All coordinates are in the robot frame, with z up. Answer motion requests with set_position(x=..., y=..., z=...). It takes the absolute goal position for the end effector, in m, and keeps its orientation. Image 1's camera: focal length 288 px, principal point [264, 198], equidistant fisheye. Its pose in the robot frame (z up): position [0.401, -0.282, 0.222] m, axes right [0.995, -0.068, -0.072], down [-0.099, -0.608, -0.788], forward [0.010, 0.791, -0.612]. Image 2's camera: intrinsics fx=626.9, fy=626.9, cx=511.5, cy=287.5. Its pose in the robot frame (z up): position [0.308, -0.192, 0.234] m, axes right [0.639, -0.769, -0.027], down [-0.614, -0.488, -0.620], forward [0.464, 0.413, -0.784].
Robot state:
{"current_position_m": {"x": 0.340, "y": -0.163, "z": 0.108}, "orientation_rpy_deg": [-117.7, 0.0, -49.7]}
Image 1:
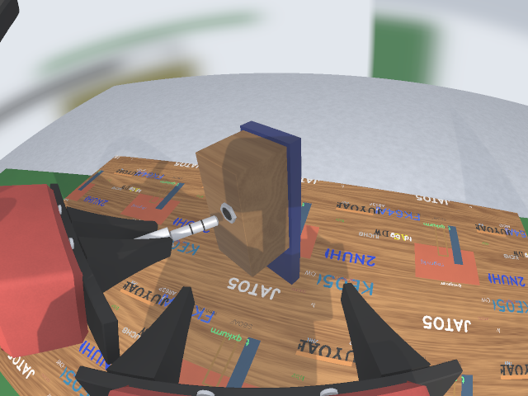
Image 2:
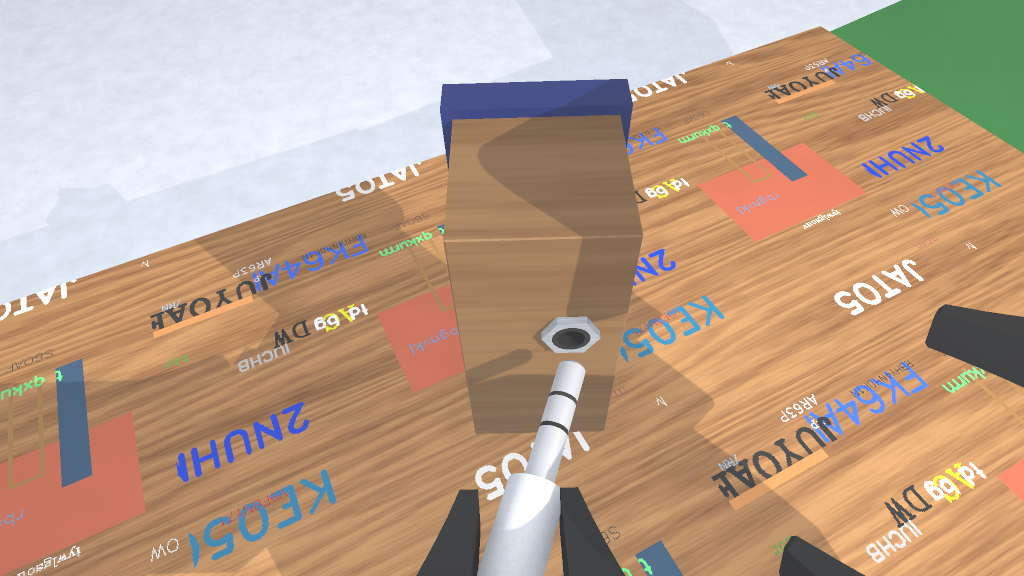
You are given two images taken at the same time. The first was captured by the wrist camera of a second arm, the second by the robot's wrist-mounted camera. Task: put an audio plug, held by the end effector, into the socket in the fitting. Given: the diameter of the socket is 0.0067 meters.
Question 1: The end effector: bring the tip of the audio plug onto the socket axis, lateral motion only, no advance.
set_position(x=0.340, y=-0.163, z=0.108)
